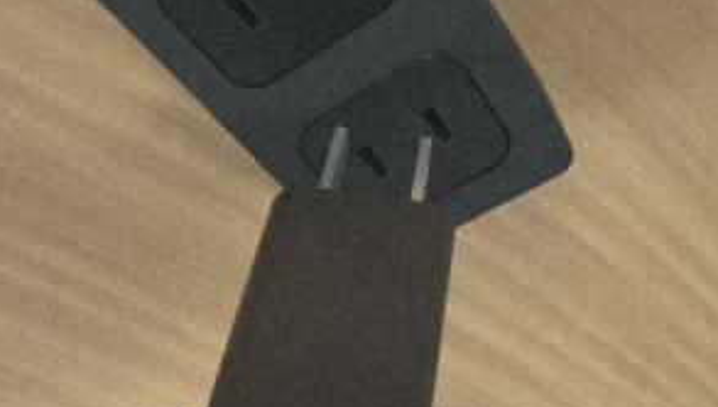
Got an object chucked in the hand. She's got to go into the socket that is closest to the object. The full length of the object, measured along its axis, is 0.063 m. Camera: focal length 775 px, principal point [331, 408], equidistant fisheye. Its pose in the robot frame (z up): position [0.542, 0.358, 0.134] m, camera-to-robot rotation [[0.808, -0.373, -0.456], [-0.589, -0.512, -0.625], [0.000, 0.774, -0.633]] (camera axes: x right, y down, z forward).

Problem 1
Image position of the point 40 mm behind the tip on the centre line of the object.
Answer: [335, 362]
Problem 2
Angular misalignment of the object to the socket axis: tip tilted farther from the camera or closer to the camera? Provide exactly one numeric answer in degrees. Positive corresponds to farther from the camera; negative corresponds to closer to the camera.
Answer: -7.9
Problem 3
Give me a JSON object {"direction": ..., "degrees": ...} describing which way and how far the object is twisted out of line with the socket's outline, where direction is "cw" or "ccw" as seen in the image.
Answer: {"direction": "cw", "degrees": 36.1}
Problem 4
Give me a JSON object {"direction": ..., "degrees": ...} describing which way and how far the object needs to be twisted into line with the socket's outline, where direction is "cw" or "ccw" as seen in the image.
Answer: {"direction": "ccw", "degrees": 36.1}
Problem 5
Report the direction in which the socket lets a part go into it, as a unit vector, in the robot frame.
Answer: [0.00, 0.00, -1.00]
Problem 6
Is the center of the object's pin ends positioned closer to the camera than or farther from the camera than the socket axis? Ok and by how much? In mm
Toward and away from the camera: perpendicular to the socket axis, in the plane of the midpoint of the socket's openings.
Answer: Closer, 6 mm
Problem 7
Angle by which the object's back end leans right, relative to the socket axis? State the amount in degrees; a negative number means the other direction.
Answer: -12.0
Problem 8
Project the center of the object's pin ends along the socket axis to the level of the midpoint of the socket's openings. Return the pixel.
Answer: [380, 114]
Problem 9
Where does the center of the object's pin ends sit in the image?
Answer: [383, 145]
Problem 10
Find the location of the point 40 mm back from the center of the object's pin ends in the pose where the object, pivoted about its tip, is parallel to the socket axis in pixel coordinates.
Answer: [401, 331]
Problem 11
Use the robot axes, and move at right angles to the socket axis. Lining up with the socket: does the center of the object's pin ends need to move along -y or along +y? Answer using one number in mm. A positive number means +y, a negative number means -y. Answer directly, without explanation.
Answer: -7
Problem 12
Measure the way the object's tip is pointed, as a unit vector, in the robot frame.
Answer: [0.25, 0.02, -0.97]
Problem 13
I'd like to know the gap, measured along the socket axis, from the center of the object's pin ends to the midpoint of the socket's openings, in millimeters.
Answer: 10 mm
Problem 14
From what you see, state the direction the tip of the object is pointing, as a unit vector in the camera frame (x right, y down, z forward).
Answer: [0.18, -0.85, 0.49]
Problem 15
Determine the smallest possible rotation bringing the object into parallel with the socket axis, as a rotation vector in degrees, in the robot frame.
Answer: [-1, 14, 0]
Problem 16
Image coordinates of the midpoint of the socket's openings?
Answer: [405, 144]
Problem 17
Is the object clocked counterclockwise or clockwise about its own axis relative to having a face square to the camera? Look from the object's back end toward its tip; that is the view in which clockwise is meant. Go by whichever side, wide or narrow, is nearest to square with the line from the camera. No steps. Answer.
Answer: Counterclockwise
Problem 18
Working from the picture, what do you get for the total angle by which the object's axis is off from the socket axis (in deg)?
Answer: 14.3°
